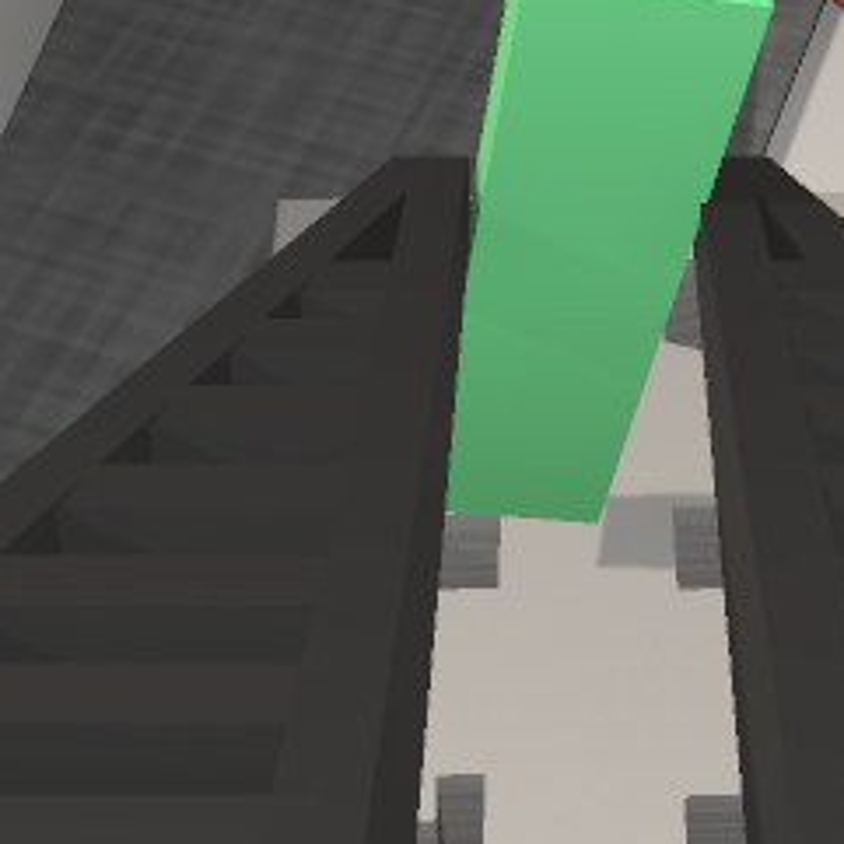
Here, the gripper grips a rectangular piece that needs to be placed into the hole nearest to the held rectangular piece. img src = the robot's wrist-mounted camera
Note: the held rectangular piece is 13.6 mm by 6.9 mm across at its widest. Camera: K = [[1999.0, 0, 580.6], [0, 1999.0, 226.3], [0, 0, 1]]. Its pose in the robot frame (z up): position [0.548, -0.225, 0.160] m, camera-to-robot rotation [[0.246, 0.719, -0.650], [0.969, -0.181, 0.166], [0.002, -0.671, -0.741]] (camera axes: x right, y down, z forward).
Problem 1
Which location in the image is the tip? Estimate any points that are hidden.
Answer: (512, 477)

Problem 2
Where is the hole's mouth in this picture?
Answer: (413, 550)

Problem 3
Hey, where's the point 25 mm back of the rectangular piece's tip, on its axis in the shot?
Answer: (558, 296)

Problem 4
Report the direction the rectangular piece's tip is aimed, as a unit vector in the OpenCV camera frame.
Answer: [-0.15, 0.59, 0.79]

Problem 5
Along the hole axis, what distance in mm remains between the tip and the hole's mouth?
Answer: 9.4 mm

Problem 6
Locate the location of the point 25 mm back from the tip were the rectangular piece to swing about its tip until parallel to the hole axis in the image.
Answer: (503, 267)

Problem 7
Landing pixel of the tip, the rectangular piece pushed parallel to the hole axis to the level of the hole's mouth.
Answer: (514, 544)

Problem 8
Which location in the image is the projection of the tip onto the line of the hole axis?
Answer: (406, 484)

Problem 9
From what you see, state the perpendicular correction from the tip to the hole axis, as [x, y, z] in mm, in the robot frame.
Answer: [-1.4, -8.1, 0.0]

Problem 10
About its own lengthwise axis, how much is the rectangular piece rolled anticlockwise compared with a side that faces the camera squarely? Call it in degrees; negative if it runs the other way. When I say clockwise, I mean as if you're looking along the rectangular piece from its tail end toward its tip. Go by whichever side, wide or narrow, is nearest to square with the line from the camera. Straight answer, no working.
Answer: 11

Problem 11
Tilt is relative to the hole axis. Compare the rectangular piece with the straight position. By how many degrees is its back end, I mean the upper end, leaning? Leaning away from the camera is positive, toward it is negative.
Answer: -6°

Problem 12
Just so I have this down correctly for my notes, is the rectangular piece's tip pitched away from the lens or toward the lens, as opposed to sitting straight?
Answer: Away

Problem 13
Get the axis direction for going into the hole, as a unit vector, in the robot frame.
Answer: [0.00, 0.00, -1.00]

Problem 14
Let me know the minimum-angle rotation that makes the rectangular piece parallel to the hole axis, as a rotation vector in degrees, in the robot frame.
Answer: [7, -7, 0]

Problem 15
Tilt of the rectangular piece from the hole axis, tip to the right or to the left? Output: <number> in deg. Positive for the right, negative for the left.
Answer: -8

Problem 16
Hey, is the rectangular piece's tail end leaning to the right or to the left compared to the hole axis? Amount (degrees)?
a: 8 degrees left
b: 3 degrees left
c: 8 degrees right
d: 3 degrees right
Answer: c

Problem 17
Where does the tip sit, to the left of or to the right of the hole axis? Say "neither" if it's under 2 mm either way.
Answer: right

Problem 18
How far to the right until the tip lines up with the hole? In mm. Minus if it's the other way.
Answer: -8.3

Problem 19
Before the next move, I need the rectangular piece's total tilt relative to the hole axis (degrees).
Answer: 10

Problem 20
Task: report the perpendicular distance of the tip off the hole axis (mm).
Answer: 8.3
